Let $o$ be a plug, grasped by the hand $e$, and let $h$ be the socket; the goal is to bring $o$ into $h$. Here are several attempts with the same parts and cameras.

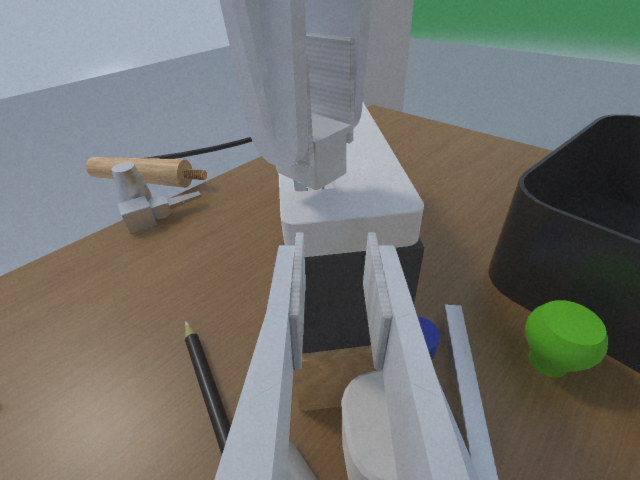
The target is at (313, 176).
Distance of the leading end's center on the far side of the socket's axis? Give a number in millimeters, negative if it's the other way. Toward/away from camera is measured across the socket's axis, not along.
-14.4
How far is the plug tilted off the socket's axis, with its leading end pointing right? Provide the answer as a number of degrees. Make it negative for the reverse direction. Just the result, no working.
0
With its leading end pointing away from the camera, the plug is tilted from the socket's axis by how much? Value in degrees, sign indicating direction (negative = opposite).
0
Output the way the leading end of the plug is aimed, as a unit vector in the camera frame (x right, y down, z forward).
[0.05, 0.77, 0.63]

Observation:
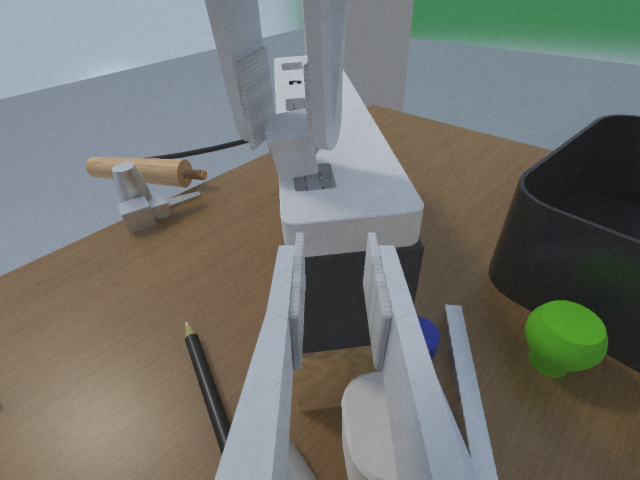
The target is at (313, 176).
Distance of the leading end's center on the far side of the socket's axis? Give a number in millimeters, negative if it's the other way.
6.2
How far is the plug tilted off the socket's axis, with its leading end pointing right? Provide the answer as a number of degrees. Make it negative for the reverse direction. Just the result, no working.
6
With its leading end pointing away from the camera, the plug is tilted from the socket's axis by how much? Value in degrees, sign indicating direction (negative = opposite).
5
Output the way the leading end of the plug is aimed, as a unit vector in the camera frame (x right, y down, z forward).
[0.15, 0.70, 0.70]

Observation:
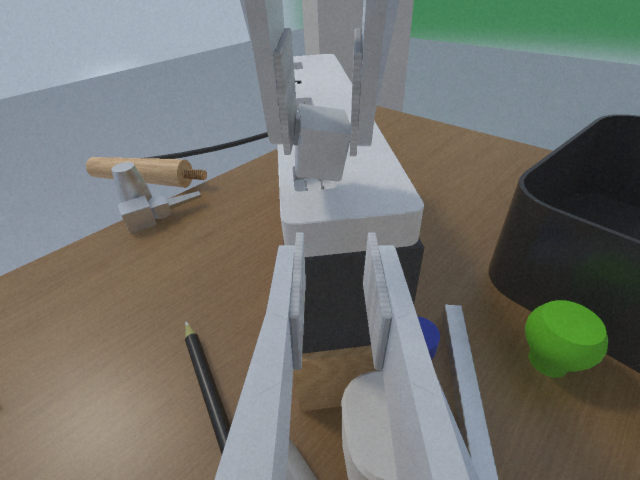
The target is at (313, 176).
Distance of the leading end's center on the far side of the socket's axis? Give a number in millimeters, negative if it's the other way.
-11.4
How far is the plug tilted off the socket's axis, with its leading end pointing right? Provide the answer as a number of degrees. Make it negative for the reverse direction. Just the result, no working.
-12
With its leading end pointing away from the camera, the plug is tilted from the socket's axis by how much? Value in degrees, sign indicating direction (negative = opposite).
-1
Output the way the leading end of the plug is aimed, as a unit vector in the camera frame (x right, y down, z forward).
[-0.16, 0.78, 0.61]

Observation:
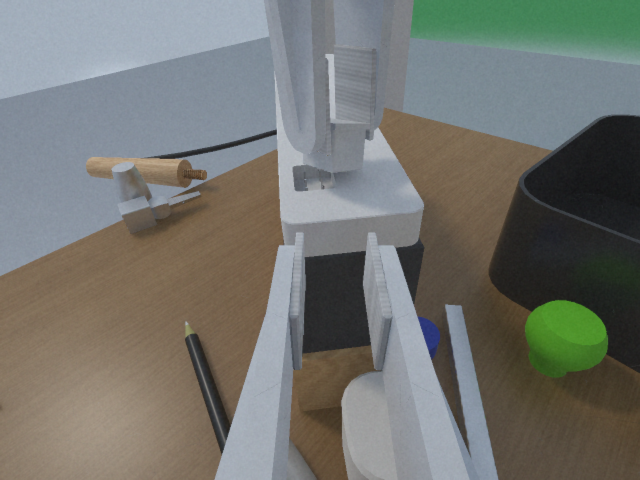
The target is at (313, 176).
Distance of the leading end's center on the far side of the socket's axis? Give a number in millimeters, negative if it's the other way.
0.4
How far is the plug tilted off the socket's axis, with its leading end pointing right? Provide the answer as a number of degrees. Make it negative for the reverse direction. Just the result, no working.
-5
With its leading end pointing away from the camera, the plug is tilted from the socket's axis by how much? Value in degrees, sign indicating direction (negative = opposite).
-17
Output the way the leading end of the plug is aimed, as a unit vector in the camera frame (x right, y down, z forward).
[-0.04, 0.93, 0.37]

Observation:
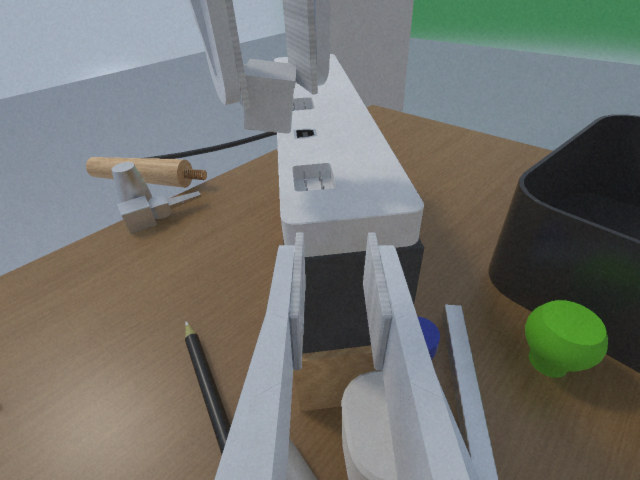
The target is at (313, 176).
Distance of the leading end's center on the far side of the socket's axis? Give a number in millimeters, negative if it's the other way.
-0.8
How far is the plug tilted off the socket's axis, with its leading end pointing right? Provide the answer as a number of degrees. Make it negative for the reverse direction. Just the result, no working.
-9
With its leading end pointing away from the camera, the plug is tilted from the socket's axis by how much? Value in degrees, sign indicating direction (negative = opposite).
-1
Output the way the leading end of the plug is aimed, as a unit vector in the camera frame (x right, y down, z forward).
[-0.12, 0.78, 0.61]

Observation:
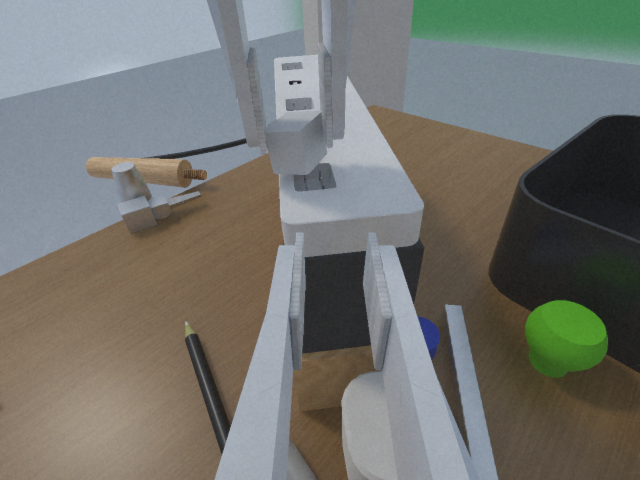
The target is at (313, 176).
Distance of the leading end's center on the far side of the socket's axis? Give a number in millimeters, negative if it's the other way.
3.8
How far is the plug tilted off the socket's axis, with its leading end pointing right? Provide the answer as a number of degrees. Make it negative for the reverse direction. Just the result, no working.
7
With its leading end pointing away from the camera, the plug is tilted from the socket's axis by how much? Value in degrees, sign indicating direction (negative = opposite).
-5
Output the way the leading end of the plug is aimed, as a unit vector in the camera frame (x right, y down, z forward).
[0.17, 0.81, 0.57]

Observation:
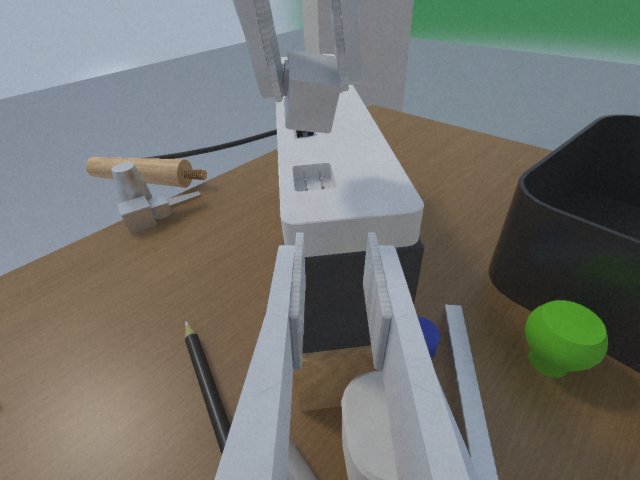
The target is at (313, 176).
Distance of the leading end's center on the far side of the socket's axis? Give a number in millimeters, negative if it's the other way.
-1.5
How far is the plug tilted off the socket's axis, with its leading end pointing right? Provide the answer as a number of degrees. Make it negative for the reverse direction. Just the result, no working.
-12
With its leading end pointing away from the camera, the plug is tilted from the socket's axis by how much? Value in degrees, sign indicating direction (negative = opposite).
9
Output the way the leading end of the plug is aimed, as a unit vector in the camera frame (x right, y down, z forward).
[-0.17, 0.66, 0.73]
